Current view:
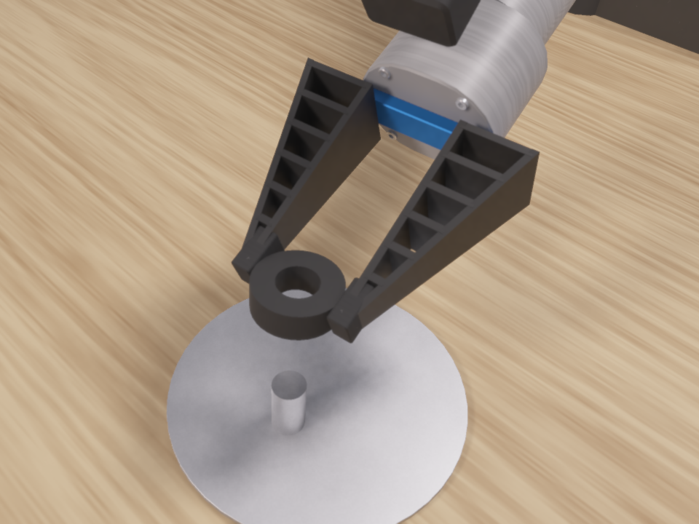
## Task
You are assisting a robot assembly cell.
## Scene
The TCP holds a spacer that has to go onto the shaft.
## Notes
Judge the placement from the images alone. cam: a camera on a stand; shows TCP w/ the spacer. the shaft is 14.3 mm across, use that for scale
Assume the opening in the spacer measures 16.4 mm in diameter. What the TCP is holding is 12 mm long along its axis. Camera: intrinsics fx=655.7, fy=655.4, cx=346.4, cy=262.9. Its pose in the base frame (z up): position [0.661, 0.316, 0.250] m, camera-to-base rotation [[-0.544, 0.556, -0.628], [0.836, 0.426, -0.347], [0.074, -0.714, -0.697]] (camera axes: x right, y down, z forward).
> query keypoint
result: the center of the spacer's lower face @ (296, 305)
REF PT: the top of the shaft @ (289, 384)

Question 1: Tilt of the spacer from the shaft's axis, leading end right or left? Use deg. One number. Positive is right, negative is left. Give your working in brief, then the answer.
Leading end at (296, 305)
10 mm back along its center line: (297, 286)
If it were straight, that would be at (296, 286)
The difference has a component of 0.7 px right
At about 2.81 px/mm, that's 0.7 / 2.81 = 0.2 mm
Its upper end leans asin(0.2 / 10) = 1° that way, so its leading end points left
Final answer: -1

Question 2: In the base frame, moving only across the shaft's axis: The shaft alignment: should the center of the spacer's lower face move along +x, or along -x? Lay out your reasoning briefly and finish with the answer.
Move right ≈ -1.9 mm, along [-0.58, 0.82, 0.00]
Move farther from the camera ≈ -6.5 mm, along [-0.82, -0.58, 0.00]
x: -1.9 × -0.58 + -6.5 × -0.82 = 6.4 mm
Final answer: +x

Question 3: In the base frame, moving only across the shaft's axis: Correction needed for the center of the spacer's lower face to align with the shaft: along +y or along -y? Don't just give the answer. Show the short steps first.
Move right ≈ -1.9 mm, along [-0.58, 0.82, 0.00]
Move farther from the camera ≈ -6.5 mm, along [-0.82, -0.58, 0.00]
y: -1.9 × 0.82 + -6.5 × -0.58 = 2.2 mm
Final answer: +y

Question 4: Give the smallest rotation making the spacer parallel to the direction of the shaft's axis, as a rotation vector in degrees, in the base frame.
[0, 3, 0]

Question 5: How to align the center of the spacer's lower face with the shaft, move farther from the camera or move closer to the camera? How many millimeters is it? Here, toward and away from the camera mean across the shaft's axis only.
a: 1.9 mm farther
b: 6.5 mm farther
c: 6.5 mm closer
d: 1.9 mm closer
c

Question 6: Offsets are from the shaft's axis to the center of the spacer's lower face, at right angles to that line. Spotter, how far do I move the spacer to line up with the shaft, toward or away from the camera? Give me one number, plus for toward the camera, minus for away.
+6.5 mm

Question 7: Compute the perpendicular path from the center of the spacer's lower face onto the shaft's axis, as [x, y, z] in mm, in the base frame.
[6.4, 2.2, 0.0]

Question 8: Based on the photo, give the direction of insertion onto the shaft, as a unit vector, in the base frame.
[0.00, 0.00, -1.00]

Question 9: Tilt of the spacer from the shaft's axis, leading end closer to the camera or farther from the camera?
Closer

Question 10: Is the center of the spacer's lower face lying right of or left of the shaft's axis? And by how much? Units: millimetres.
Right, 1.9 mm

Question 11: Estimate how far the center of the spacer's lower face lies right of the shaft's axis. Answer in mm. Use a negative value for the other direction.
1.9
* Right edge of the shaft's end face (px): (306, 385)
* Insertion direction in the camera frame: [-0.07, 0.71, 0.70]
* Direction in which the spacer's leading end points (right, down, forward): [-0.10, 0.74, 0.67]
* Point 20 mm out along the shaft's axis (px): (289, 354)
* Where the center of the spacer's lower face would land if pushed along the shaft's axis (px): (294, 371)
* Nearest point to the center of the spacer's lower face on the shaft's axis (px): (290, 318)
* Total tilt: 3°
